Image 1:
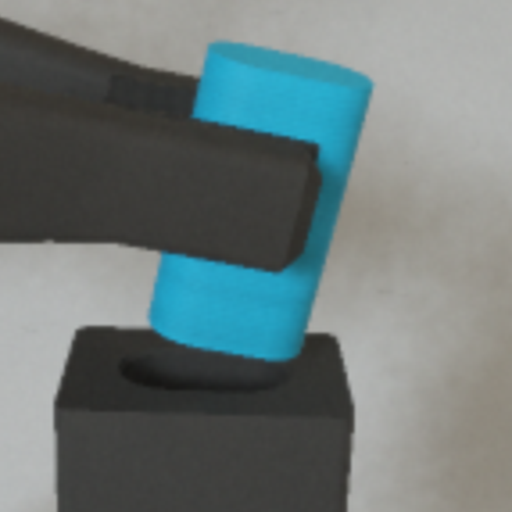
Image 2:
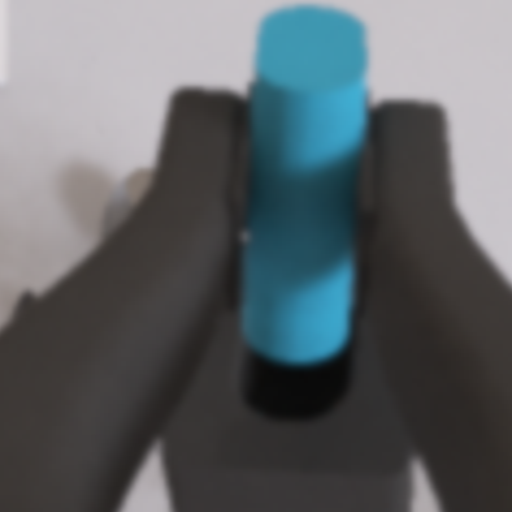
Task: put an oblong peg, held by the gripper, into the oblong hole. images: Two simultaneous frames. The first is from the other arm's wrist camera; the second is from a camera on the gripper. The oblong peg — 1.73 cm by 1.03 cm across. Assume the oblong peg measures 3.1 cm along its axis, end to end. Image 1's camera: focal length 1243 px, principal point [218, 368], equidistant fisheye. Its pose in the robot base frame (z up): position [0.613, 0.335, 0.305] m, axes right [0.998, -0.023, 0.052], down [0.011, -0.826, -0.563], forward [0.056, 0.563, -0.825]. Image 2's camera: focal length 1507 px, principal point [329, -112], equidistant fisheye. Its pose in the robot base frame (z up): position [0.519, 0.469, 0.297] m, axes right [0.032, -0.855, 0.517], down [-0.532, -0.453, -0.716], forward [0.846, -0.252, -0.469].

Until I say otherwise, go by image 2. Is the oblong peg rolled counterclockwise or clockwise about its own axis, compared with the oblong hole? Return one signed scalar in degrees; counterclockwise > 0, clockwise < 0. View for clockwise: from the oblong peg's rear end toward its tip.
4
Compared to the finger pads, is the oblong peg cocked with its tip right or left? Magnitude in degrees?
0°
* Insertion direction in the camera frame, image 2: [0.03, 0.85, 0.53]
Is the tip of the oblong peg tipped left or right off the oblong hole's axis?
Left
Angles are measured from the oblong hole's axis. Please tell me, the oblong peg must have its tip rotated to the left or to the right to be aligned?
To the right.
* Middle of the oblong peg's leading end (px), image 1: [225, 331]
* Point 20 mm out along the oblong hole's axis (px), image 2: [287, 214]
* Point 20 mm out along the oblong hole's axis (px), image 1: [211, 193]
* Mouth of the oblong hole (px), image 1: [205, 368]
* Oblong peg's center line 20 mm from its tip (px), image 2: [305, 143]
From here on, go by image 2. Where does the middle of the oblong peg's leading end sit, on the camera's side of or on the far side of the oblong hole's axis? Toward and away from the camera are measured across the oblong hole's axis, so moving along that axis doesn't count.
Far side
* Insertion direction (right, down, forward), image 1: [-0.03, 0.92, 0.39]
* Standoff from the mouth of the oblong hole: 4.5 mm
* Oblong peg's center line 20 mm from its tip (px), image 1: [267, 161]
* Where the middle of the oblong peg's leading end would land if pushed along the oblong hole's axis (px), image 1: [223, 368]
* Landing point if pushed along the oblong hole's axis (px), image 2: [298, 335]
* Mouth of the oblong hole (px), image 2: [296, 350]
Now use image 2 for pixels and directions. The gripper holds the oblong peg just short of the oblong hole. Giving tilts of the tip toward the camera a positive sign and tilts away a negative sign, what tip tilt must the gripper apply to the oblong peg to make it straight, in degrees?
-10°
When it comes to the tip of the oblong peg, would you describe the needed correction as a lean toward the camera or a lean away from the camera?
Away
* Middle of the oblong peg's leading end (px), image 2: [296, 307]
